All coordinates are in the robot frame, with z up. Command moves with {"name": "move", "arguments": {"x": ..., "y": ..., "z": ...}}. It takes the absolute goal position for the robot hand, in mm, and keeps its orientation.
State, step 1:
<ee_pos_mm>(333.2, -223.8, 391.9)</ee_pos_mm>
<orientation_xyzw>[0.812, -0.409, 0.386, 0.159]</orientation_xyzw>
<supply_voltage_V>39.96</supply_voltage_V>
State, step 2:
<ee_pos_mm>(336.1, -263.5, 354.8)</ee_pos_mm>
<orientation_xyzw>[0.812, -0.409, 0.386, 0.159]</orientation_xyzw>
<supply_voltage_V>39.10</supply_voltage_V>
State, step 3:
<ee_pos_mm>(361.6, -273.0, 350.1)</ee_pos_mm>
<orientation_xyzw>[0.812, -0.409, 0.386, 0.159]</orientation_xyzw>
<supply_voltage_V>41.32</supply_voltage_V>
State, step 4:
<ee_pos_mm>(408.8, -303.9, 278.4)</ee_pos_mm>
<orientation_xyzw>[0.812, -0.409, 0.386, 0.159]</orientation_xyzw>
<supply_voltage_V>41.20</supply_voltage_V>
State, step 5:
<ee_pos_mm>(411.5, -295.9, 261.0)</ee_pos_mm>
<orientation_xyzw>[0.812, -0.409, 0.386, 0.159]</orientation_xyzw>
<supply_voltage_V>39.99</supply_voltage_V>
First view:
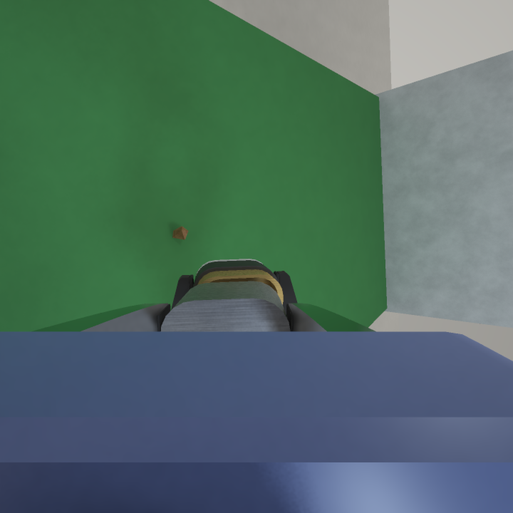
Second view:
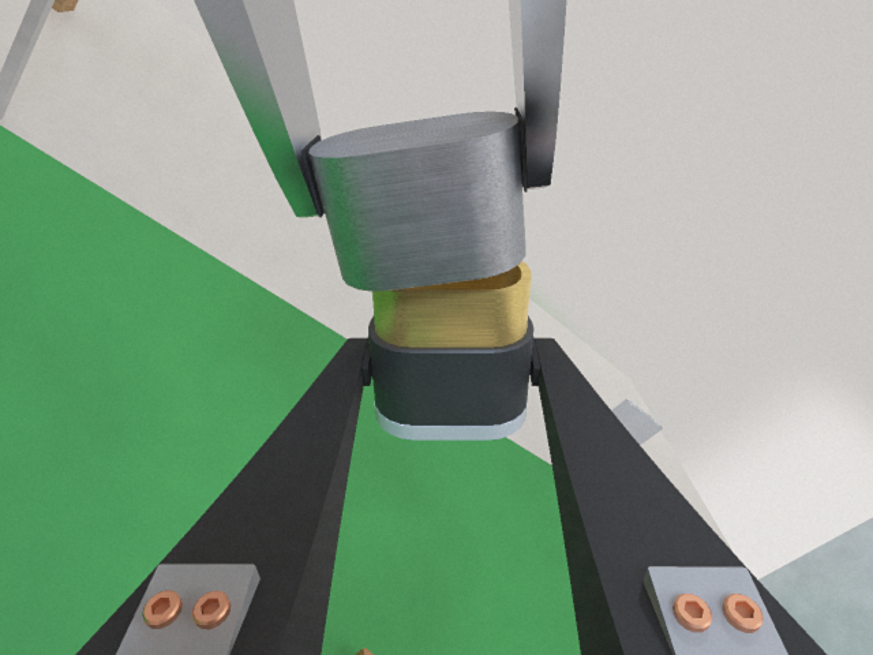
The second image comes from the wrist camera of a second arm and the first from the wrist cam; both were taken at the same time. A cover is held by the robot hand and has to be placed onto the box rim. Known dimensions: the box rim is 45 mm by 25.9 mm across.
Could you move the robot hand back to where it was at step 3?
{"name": "move", "arguments": {"x": 361.6, "y": -273.0, "z": 350.1}}
